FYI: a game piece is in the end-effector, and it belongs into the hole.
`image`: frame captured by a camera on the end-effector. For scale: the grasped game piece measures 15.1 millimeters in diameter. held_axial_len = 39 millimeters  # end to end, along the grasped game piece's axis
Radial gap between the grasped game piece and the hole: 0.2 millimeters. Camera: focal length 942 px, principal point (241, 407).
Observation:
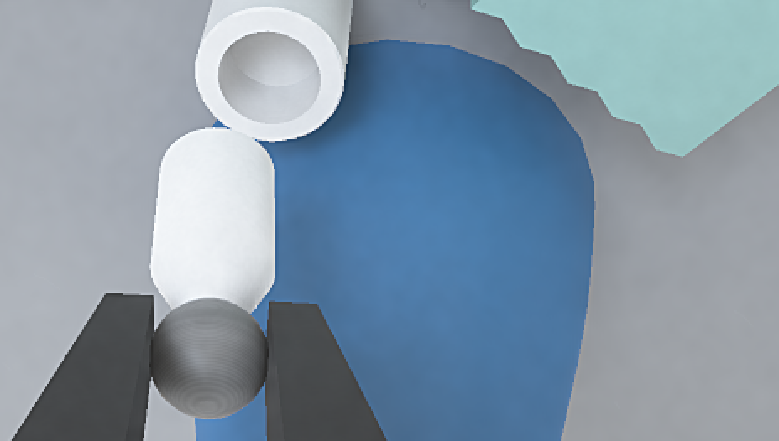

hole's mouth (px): (269, 79)
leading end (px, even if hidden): (217, 173)
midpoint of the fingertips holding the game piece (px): (210, 323)
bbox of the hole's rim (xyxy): [218, 31, 320, 124]
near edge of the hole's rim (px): (279, 32)
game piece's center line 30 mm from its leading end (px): (209, 344)
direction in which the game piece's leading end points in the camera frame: [0.01, -0.80, 0.60]
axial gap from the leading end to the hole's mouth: 25.1 mm
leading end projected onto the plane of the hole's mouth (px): (241, 67)
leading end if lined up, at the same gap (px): (248, 185)
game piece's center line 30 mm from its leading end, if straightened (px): (179, 339)
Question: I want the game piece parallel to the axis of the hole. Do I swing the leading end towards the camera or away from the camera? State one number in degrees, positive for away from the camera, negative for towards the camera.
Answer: 0
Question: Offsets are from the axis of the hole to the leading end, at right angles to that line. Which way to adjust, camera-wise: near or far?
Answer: Far.
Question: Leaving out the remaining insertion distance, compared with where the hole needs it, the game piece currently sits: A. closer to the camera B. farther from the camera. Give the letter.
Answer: A
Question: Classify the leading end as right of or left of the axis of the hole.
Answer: left
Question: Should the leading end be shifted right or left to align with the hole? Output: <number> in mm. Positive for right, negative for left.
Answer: 4.4
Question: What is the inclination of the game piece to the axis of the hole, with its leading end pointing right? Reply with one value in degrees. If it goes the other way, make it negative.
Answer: -7
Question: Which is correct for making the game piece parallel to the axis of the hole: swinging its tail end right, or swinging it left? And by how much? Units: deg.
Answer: left, 7°
